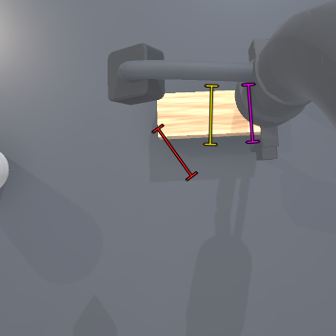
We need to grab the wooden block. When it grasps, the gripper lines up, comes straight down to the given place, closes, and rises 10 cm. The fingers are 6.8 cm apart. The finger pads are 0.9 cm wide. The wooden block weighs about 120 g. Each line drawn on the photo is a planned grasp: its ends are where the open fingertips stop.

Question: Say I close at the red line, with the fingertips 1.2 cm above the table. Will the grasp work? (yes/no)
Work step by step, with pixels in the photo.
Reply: Open fingertips: (157, 128) and (191, 176)
Way in: a finger hits the wooden block at (157, 124).
Answer: no
